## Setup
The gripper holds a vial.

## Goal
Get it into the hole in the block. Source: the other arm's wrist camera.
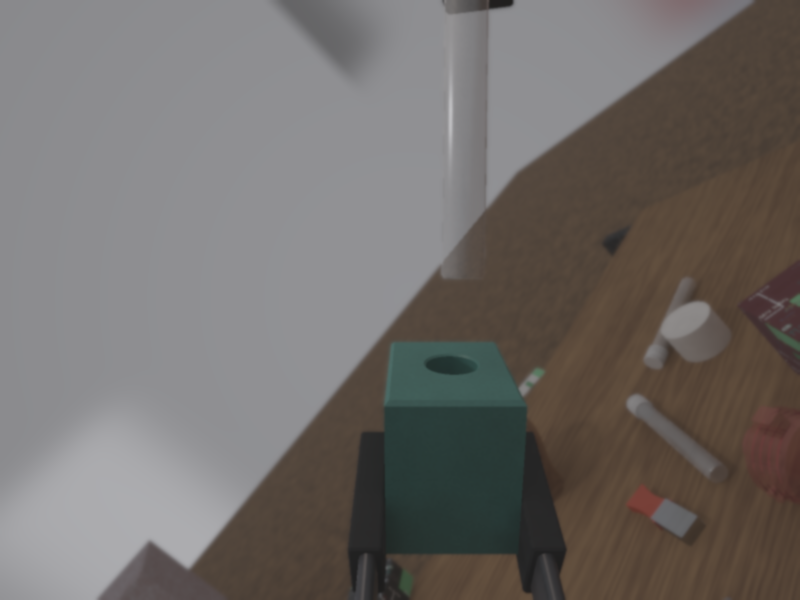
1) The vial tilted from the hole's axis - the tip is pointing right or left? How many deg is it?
Right, 1 degree
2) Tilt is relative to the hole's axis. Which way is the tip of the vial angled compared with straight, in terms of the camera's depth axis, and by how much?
Toward the camera, 13°
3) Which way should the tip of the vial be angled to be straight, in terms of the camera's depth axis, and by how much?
Away from the camera, 13°
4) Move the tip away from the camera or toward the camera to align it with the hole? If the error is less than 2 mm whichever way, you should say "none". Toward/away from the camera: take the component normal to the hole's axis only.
Away
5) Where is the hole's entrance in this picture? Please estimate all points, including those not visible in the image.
(451, 363)
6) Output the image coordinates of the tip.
(463, 278)
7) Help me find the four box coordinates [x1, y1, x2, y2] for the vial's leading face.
[443, 278, 482, 278]
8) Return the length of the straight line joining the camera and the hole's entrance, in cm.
13.7 cm
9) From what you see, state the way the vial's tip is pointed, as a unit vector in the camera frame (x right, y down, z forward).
[-0.01, 1.00, 0.02]
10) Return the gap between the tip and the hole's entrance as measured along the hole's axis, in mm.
25 mm
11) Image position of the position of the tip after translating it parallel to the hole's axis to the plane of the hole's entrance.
(460, 371)
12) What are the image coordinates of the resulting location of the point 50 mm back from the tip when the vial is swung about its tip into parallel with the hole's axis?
(468, 64)
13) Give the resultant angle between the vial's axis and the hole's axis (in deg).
13 degrees
